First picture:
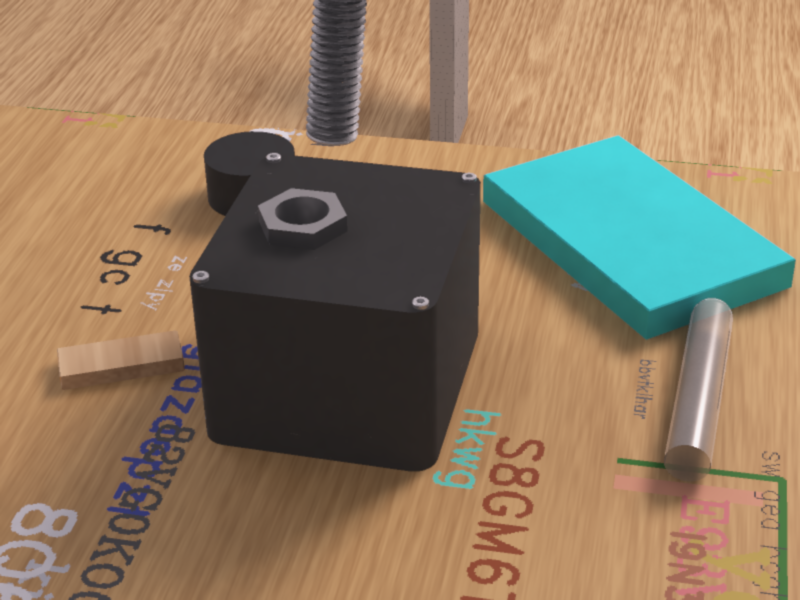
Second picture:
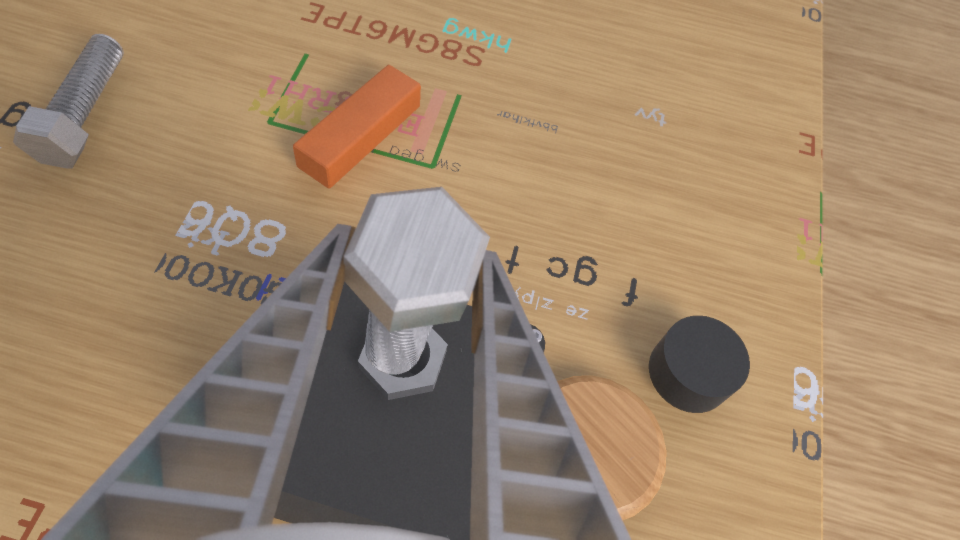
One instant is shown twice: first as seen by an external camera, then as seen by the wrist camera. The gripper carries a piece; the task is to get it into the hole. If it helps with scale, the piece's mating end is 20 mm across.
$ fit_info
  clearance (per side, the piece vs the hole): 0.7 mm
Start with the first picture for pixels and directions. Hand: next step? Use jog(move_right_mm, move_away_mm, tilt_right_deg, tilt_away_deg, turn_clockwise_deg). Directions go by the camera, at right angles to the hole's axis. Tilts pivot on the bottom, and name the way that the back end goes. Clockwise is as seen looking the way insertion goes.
jog(-12.8, 3.5, -6, -4, 0)
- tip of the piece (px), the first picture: [331, 136]
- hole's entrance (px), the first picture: [302, 210]
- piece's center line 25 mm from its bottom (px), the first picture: [335, 73]
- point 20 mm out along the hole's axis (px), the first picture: [299, 165]
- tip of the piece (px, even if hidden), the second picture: [393, 347]
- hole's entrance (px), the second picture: [403, 352]
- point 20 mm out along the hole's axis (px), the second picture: [404, 331]
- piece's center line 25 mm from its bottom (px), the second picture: [399, 324]
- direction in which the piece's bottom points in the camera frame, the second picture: [-0.19, 0.40, 0.90]
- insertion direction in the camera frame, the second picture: [-0.11, 0.49, 0.86]
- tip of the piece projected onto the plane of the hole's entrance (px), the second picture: [393, 382]
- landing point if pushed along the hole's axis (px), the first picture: [335, 213]
